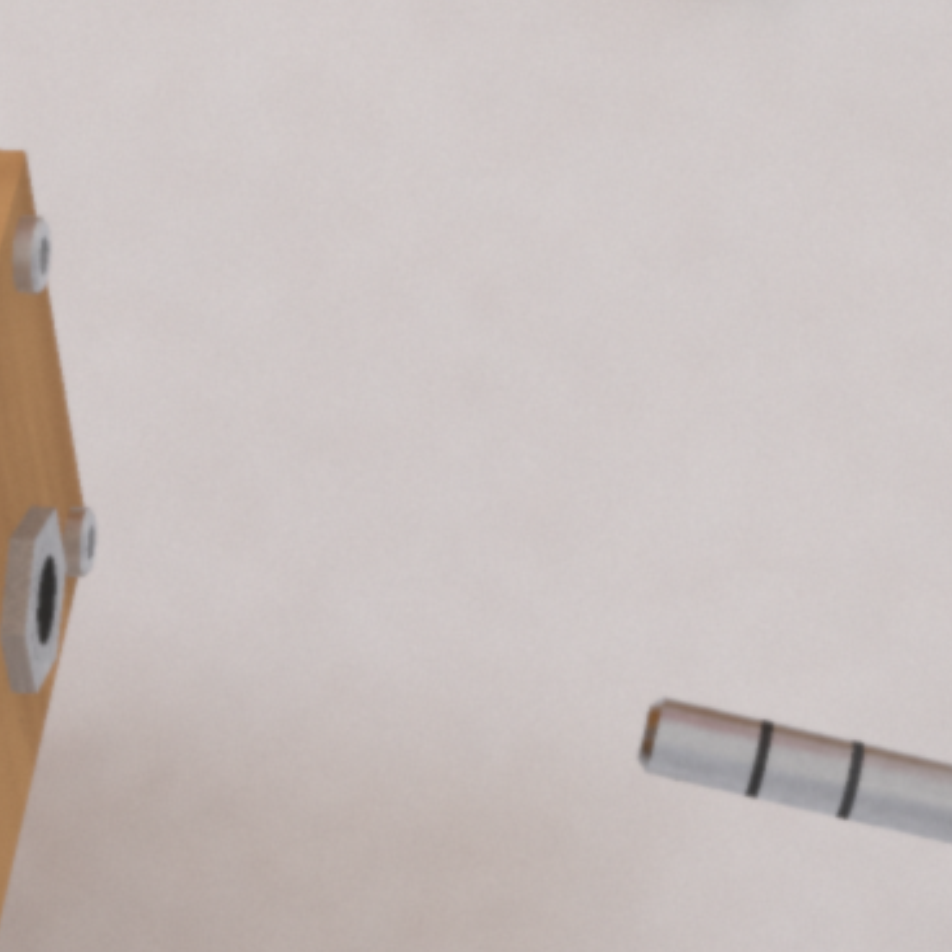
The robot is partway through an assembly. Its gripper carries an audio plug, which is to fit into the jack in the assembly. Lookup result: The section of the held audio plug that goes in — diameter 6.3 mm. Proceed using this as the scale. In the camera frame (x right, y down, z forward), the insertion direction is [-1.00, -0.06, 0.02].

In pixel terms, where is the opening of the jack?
[46, 600]

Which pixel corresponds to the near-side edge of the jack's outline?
[36, 598]

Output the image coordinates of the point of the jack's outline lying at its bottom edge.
[42, 645]

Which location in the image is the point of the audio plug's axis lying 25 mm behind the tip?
[945, 802]

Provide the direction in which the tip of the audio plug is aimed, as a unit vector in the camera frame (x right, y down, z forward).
[-0.97, -0.23, -0.01]

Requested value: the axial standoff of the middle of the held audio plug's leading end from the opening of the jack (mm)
47.1 mm

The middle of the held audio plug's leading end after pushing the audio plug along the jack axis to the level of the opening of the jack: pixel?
[60, 695]

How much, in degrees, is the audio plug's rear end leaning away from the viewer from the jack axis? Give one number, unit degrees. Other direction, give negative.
+3

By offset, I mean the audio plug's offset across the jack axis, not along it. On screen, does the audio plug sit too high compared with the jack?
No

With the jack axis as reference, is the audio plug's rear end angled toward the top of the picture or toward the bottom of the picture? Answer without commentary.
down

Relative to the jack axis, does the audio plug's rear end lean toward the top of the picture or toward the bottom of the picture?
down

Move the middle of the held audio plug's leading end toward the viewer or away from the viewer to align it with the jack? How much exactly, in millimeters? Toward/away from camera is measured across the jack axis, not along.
toward, 8.6 mm

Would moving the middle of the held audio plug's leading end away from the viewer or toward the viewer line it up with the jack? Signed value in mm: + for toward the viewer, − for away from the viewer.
+8.6
